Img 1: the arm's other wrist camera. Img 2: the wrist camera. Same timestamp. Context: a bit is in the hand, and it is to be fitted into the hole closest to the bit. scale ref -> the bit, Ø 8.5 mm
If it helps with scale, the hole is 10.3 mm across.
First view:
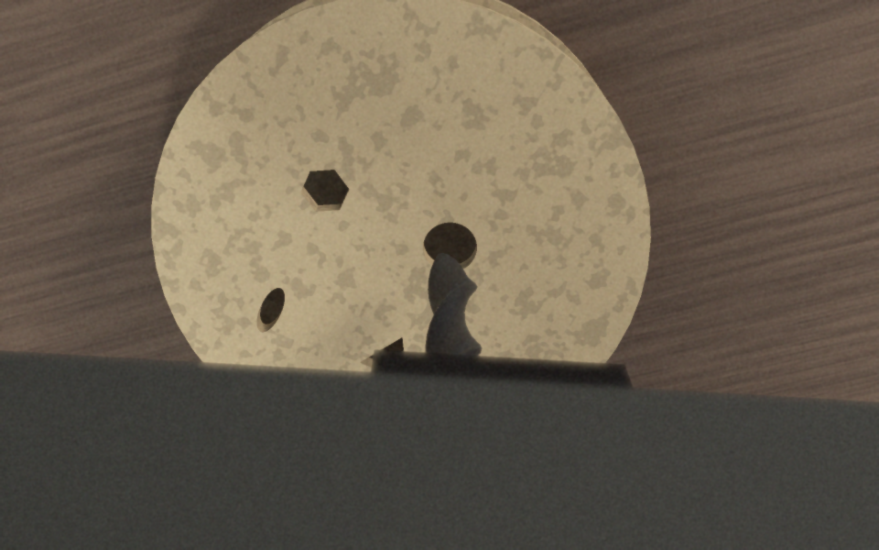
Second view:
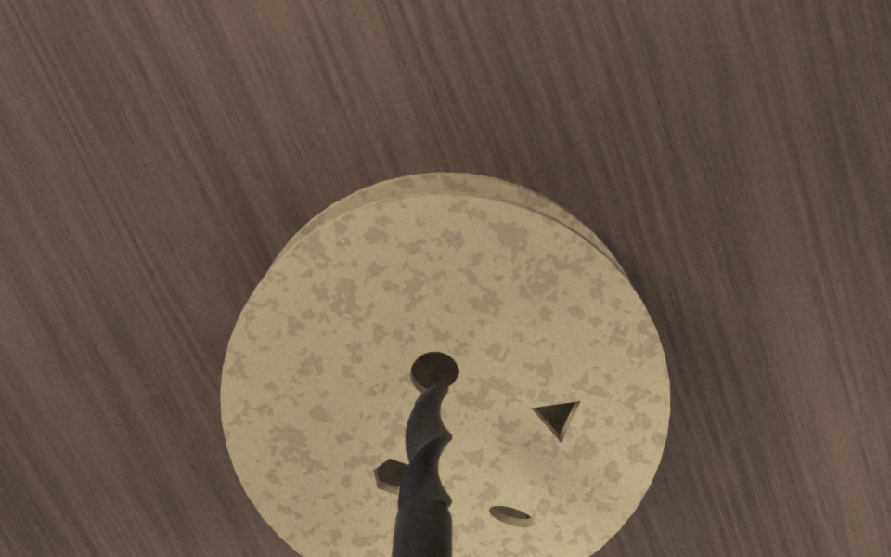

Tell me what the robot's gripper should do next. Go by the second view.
It's lined up and straight, so slide it straight in.
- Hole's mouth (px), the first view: (450, 247)
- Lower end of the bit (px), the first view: (452, 271)
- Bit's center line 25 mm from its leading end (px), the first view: (453, 339)
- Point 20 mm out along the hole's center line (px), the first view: (449, 293)
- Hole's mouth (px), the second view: (435, 374)
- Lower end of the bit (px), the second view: (431, 397)
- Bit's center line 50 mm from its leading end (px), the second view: (422, 547)
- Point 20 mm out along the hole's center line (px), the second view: (432, 418)
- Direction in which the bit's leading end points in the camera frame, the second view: [0.01, -0.30, 0.95]
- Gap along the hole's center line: 12.0 mm
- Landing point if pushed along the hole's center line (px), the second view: (432, 372)
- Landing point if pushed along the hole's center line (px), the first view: (452, 245)
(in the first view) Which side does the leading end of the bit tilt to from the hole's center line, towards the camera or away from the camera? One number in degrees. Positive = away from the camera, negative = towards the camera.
0
